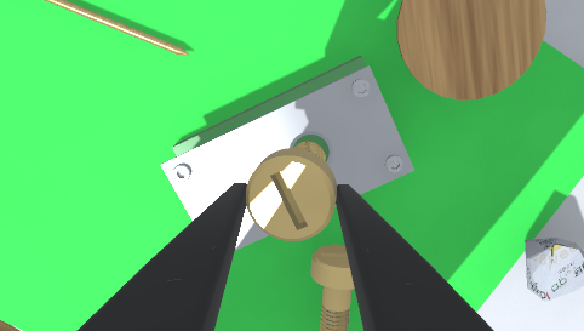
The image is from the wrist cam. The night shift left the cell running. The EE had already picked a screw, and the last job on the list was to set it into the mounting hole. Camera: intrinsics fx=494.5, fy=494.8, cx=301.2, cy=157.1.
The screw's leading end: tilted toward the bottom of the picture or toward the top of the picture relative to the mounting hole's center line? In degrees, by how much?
0.1° down

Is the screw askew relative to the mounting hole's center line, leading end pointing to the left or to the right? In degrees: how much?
8.3° right

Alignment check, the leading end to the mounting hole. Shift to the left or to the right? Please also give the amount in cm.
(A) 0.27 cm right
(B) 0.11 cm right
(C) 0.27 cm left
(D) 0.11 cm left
B

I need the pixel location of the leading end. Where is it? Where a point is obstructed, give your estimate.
(308, 158)

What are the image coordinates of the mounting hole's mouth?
(310, 153)

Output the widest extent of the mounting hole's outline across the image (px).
37

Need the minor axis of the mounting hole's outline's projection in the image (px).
36

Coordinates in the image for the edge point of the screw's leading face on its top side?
(308, 141)

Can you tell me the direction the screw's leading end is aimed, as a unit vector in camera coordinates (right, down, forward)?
[0.13, -0.26, 0.96]

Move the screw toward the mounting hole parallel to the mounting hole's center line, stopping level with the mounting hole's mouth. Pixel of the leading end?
(307, 152)

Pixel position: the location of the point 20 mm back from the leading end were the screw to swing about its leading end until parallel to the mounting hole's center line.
(310, 177)

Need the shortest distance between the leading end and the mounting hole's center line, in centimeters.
0.11
